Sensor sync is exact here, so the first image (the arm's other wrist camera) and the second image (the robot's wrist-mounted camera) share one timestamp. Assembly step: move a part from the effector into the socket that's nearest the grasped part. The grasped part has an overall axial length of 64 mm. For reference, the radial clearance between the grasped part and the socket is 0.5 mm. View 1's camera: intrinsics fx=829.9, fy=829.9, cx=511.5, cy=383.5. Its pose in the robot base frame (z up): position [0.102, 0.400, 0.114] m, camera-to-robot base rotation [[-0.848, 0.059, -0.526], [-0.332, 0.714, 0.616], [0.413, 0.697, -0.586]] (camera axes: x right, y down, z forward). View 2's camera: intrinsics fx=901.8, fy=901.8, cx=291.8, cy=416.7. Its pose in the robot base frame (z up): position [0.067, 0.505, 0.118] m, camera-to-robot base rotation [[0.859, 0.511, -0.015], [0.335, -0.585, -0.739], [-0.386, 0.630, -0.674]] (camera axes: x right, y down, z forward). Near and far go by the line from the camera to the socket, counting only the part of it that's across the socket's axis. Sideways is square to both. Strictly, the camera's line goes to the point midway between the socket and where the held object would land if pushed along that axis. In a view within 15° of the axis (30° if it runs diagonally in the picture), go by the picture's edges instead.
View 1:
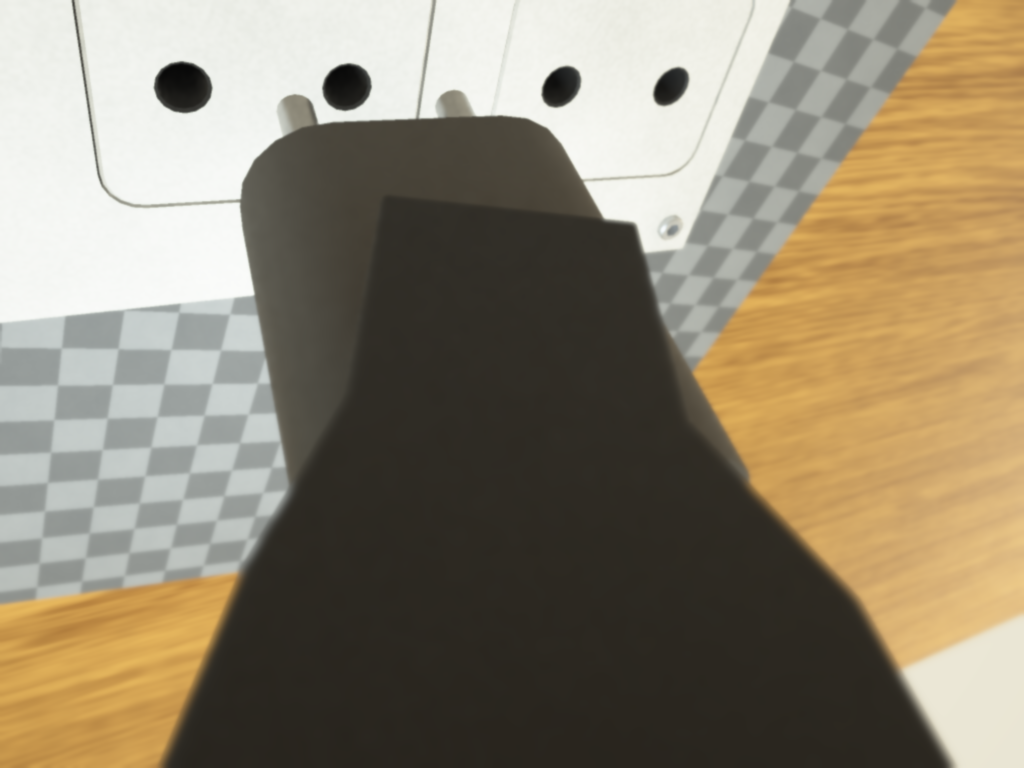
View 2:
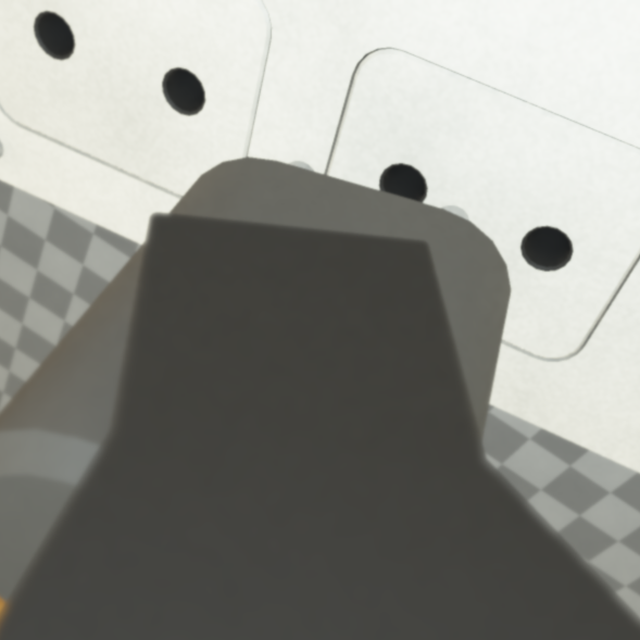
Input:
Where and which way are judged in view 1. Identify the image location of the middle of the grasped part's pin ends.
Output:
(375, 105)

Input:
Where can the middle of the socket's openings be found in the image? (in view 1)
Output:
(268, 87)

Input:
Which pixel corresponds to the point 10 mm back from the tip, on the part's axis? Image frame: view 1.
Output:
(393, 155)

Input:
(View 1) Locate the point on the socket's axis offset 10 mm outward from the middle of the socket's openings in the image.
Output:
(290, 131)

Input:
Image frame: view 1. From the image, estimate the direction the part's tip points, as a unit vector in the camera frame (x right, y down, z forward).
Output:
[-0.31, -0.76, 0.57]

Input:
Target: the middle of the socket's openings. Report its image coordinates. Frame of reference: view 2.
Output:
(474, 217)

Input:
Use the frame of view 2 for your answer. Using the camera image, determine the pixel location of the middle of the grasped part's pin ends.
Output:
(375, 198)

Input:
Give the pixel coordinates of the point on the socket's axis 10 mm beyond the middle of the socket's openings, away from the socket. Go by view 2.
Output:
(452, 259)

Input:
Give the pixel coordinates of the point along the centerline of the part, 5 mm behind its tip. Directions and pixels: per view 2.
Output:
(366, 216)

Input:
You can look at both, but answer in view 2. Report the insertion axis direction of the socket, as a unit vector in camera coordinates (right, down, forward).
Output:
[0.39, -0.63, 0.67]

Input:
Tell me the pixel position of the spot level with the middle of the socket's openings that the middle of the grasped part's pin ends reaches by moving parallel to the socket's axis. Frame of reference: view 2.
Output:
(387, 180)

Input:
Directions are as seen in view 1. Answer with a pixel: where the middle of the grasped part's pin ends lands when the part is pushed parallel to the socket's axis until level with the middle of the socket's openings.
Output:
(363, 87)

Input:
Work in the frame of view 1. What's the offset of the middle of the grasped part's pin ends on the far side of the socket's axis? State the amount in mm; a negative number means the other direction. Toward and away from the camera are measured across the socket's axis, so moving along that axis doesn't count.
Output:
6

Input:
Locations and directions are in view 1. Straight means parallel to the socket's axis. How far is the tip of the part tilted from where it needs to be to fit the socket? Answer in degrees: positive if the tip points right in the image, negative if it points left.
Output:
+7°

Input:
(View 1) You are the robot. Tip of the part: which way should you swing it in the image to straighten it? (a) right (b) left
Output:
b

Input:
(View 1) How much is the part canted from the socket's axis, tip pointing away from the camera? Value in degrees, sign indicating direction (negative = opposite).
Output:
-1

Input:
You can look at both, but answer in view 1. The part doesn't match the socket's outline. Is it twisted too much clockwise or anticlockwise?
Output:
anticlockwise

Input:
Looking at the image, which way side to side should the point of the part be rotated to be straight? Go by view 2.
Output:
Right

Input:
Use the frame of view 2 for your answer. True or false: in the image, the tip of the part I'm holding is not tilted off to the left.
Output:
False
